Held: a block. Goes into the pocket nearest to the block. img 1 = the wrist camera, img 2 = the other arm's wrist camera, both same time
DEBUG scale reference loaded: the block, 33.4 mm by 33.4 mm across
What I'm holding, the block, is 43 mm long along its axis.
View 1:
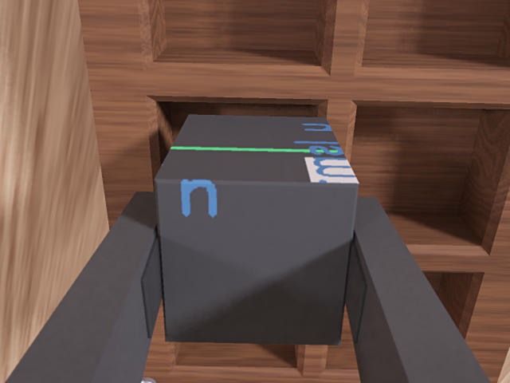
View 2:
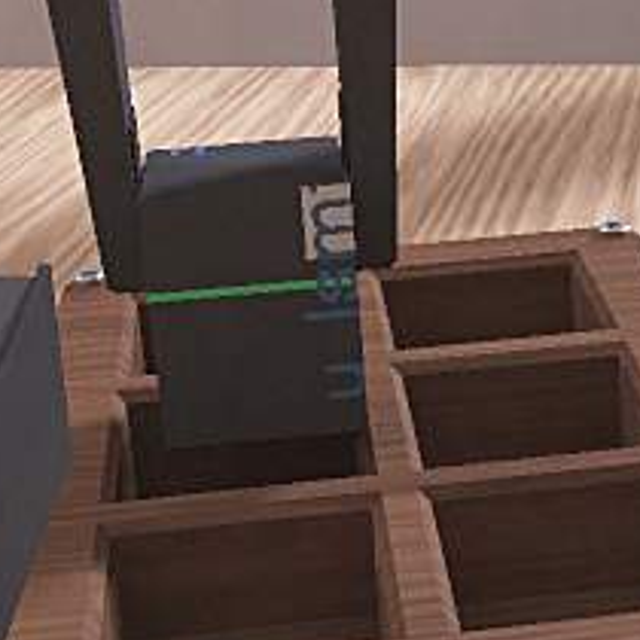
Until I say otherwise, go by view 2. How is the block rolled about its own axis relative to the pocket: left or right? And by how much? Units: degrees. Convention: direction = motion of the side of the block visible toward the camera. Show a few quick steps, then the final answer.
Across its leading end, its midline runs from (172, 415) to (359, 397)
Matched to the pocket, that would run from (172, 415) to (359, 397)
So it's rolled about 0°
Answer: 0 degrees

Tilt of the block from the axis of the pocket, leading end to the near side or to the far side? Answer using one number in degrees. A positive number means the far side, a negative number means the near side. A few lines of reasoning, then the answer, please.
If it were straight, the block would be seen about 66° from end-on
It's seen about 69° from end-on
Its back end leans 69 - 66 = 3° to the far side, so its leading end points to the near side
Answer: -3

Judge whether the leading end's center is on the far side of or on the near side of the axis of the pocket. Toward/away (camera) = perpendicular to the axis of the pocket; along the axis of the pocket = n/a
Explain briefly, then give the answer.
View 2: leading end at (266, 406), pocket at (238, 430)
View 1: leading end at (255, 178), pocket at (236, 179)
Let g be the gap along the axis, d the offset away from view 2's camera, and s the offset to the right in view 2
s ≈ 5.2 mm
In view 2 it looks 3.5 mm out along the axis: 0.91 g + 0.42 d = 3.5
In view 1 it looks -0.8 mm out along the axis: 0.44 g - 0.89 d - 0.1 s = -0.8
Solving: g = 3.0 mm, d = 1.8 mm
Answer: Far side

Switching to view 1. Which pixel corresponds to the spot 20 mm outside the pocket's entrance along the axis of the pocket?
(232, 217)

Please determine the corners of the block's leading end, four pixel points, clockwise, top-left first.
(191, 116), (323, 119), (314, 235), (195, 232)

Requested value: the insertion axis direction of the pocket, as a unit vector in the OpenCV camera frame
[0.01, -0.46, 0.89]

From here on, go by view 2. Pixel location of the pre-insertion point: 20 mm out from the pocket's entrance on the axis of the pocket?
(227, 323)

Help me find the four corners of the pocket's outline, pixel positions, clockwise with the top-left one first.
(124, 393), (348, 371), (365, 470), (112, 497)

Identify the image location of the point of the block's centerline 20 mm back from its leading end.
(255, 296)

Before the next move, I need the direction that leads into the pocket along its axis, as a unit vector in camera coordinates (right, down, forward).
[0.05, 0.93, 0.36]

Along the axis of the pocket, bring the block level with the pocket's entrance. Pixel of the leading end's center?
(268, 422)

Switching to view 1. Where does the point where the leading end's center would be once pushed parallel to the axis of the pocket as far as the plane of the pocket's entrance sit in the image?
(255, 173)

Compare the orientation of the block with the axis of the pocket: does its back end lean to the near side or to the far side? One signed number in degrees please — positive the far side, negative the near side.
-4

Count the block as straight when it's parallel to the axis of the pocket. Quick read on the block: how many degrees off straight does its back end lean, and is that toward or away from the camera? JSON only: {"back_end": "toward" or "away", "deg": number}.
{"back_end": "toward", "deg": 4}
